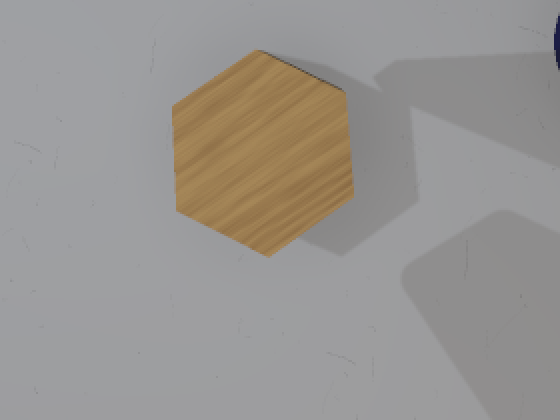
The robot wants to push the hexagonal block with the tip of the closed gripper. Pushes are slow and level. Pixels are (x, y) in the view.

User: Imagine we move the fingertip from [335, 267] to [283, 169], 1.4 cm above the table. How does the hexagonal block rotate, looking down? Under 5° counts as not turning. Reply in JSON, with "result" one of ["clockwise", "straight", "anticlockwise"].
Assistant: {"result": "straight"}
